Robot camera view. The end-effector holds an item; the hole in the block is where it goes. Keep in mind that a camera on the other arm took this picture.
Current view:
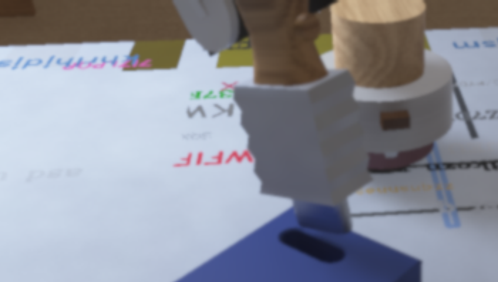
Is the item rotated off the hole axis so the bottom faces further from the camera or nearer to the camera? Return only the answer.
Nearer

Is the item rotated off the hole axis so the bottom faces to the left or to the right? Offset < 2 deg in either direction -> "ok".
Right

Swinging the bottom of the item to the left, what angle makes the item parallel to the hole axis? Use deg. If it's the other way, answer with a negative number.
7

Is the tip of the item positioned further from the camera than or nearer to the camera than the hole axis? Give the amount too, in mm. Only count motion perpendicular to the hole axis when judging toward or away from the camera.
2 mm further

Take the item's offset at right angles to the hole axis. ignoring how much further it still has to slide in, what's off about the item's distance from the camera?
it's too far
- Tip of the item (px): (325, 226)
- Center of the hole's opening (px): (312, 244)
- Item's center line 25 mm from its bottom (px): (307, 149)
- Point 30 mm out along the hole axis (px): (303, 157)
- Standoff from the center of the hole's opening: 5 mm
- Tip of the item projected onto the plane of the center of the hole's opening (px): (326, 239)
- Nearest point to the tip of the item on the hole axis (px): (311, 231)
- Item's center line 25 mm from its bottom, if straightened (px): (318, 153)
